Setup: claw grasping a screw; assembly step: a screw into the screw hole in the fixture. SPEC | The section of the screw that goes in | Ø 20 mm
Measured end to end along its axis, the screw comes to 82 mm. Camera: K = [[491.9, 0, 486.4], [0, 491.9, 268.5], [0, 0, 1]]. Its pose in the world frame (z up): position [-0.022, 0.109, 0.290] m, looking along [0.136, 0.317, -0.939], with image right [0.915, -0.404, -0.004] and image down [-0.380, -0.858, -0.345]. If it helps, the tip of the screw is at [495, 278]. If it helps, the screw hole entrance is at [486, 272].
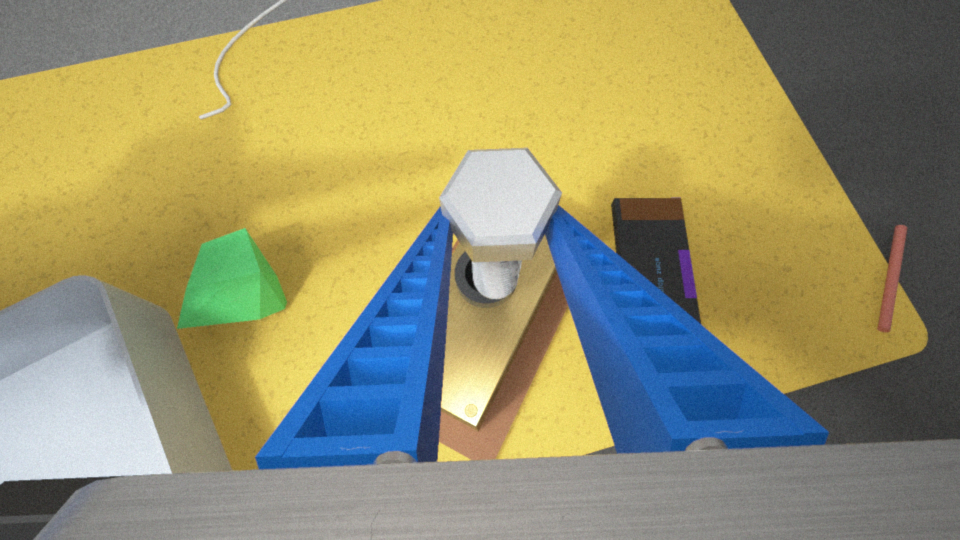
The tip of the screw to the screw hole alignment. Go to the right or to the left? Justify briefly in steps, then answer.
Leading end at [495, 278], screw hole at [486, 272]
Gap along the axis ≈ 17.7 mm
Pushed straight in, it lands at [495, 290]
Its miss has a component of 9.0 px to the right
Scale that way ≈ 2.07 px/mm
Offset = 9.0 / 2.07 = 4.3 mm
Answer: left

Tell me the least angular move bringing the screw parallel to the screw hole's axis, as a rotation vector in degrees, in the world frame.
[-1, 0, 0]

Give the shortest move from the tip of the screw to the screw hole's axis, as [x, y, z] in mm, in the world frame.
[-0.1, 10.1, 0.0]

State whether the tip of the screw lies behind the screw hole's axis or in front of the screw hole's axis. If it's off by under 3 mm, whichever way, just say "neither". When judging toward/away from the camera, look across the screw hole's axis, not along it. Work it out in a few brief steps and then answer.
Leading end at [495, 278], screw hole at [486, 272]
Gap along the axis ≈ 17.7 mm
Pushed straight in, it lands at [495, 290]
Its miss has a component of 17.9 px toward the viewer
Scale that way ≈ 1.96 px/mm
Offset = 17.9 / 1.96 = 9.1 mm
Answer: in front

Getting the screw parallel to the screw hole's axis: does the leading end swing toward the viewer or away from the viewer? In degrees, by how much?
1° toward
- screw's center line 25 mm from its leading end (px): [496, 259]
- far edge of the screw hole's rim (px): [486, 252]
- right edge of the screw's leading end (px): [515, 279]
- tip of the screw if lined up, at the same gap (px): [486, 259]
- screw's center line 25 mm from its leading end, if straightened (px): [496, 258]
